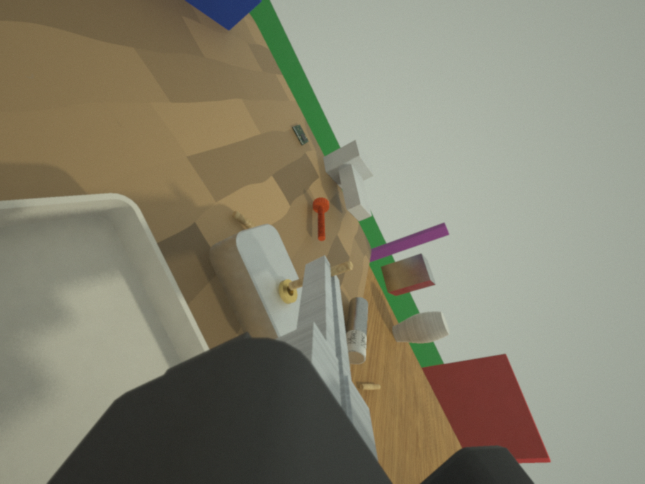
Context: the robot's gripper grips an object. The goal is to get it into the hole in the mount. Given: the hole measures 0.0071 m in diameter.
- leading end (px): (290, 286)
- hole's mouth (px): (290, 290)
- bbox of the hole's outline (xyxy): [287, 285, 293, 296]
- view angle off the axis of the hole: 57°
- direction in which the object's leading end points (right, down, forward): [-0.84, 0.35, 0.41]
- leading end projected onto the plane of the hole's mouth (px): (287, 287)
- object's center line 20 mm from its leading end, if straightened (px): (316, 277)
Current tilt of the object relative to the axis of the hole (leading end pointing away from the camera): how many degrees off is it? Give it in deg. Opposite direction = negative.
0
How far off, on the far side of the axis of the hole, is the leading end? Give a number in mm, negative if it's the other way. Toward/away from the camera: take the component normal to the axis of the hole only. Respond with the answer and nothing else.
-1.5
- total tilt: 0°
